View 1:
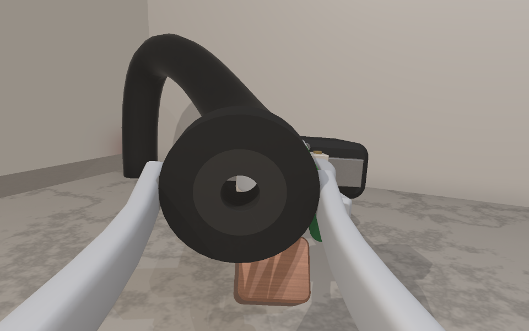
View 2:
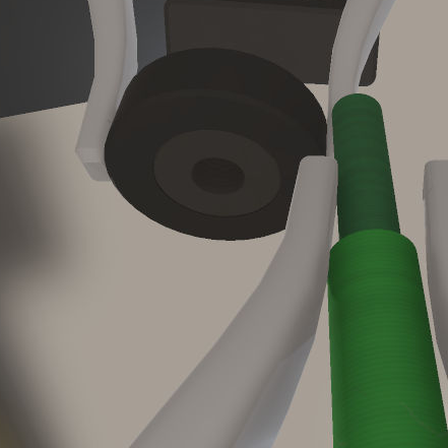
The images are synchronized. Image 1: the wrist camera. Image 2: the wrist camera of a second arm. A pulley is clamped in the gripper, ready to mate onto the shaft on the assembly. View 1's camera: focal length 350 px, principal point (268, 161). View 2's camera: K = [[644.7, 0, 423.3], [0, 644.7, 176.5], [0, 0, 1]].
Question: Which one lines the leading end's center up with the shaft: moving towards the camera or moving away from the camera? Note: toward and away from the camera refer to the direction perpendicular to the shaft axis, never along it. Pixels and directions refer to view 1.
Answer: away

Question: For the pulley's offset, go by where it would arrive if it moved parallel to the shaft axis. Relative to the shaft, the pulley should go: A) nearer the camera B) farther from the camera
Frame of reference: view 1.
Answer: B

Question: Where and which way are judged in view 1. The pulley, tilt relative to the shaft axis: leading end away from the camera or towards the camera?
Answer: towards

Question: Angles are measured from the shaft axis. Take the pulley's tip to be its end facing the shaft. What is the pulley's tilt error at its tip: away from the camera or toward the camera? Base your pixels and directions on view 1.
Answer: The tip is off by 4.0° toward the camera.

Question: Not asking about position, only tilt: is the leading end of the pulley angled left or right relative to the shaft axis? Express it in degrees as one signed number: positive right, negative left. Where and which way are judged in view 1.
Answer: -2.7

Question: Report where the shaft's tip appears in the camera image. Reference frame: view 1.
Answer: (324, 228)

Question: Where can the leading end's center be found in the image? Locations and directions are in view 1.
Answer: (241, 175)

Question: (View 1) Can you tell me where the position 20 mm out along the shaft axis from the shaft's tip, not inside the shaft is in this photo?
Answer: (337, 268)

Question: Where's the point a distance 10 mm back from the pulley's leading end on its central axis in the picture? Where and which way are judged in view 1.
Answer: (240, 191)

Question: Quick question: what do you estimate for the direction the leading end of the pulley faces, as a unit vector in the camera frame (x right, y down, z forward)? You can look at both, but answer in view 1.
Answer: [-0.06, -0.32, 0.95]

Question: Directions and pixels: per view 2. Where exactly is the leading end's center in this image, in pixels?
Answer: (218, 176)

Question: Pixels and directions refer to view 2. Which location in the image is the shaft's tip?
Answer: (357, 114)

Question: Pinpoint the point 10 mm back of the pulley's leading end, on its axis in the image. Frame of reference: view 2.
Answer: (226, 138)

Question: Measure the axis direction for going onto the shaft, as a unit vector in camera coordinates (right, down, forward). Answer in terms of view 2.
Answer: [0.14, 0.67, -0.73]

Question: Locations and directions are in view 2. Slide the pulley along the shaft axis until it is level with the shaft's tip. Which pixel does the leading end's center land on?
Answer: (217, 183)

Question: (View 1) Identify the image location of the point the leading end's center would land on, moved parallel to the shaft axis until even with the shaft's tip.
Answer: (241, 174)

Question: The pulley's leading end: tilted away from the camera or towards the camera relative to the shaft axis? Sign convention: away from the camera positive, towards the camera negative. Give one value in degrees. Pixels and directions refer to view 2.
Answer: 3.7

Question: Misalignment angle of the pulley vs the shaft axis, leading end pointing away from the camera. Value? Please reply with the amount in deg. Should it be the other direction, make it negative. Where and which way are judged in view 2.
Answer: 3.7

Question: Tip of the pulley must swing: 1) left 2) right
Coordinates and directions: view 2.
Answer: 2

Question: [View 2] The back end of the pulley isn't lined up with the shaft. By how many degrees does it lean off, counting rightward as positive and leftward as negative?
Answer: +3.1°
